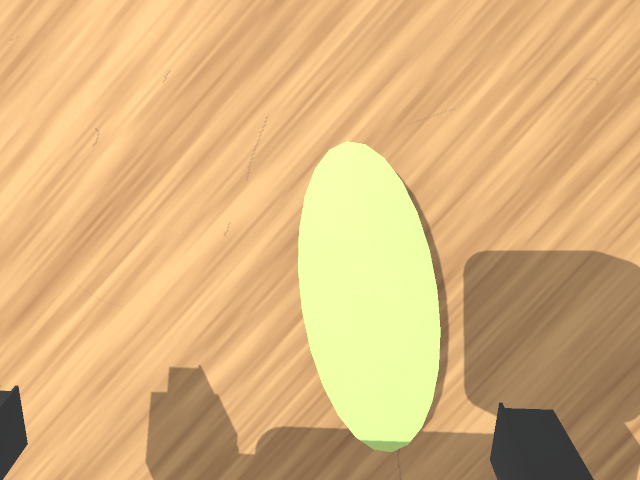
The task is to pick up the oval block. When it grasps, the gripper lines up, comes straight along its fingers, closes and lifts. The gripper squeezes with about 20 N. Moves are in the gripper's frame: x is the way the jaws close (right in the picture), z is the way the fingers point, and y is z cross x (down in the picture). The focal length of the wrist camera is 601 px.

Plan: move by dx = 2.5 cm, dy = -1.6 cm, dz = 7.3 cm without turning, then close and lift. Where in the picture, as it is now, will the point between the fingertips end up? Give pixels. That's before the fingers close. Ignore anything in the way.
[368, 228]

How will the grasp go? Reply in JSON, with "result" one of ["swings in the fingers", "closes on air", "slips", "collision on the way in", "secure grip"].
{"result": "secure grip"}

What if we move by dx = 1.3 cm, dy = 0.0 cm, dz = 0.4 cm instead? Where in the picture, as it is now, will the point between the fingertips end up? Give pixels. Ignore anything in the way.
[324, 412]

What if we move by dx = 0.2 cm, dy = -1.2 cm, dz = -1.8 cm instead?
[258, 429]

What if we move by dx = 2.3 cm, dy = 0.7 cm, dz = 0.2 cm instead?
[376, 451]
